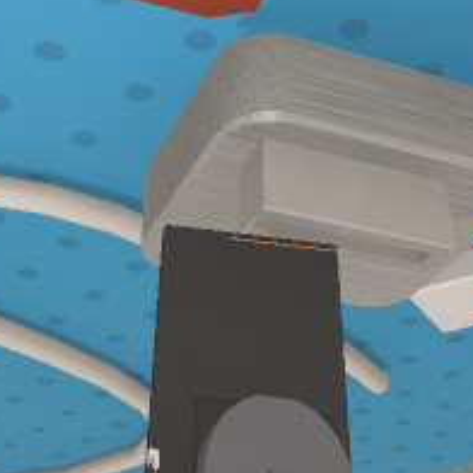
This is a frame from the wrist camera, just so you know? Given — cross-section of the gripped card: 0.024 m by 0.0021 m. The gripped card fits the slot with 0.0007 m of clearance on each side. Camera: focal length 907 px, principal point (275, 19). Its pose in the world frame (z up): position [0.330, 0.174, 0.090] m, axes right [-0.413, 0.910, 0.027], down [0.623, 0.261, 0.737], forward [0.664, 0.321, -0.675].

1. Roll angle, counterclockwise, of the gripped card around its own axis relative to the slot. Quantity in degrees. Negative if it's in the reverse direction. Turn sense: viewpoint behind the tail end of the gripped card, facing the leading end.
+9

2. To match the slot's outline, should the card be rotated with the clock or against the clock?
with

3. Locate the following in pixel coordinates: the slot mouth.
(349, 243)

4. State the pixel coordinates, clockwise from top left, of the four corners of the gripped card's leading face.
(165, 223), (337, 244), (332, 251), (162, 230)

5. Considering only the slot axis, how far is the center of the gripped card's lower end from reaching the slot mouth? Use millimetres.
1.7 mm

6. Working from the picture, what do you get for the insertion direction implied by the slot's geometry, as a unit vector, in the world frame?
[0.00, 0.00, -1.00]

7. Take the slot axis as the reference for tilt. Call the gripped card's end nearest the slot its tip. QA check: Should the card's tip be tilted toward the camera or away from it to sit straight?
The tip should be tilted 2° away from the camera.

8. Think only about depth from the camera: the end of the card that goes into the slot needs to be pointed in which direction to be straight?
Away from the camera

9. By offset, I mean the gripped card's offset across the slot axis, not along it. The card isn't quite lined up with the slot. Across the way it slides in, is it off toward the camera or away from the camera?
toward

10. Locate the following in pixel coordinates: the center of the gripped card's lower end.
(251, 237)

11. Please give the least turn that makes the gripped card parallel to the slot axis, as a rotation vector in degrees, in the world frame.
[0, -2, 0]

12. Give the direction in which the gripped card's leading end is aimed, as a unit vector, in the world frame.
[-0.03, 0.00, -1.00]

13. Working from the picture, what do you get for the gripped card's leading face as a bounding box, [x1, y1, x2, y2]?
[162, 223, 337, 251]

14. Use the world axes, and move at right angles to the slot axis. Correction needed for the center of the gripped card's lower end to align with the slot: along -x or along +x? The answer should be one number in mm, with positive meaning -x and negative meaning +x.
+1.0

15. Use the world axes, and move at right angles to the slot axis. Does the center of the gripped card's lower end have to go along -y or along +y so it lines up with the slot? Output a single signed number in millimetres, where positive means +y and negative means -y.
+14.9

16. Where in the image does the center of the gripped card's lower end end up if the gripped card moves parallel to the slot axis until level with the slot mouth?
(251, 226)

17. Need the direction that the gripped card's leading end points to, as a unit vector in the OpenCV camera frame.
[-0.01, -0.76, 0.65]

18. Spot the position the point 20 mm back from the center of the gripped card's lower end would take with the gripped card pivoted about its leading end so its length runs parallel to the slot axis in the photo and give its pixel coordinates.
(252, 386)
